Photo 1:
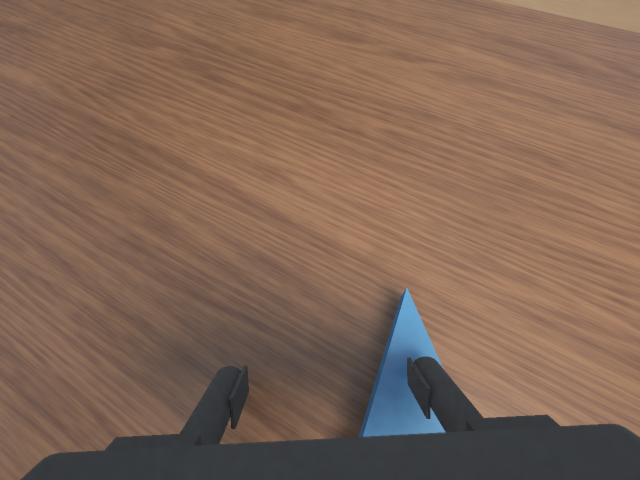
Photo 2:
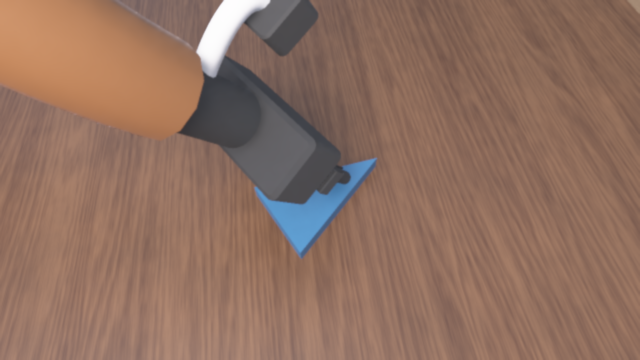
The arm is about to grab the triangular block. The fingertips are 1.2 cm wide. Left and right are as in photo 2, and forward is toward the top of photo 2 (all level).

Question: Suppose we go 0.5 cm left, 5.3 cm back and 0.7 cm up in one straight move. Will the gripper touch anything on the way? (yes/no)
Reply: no
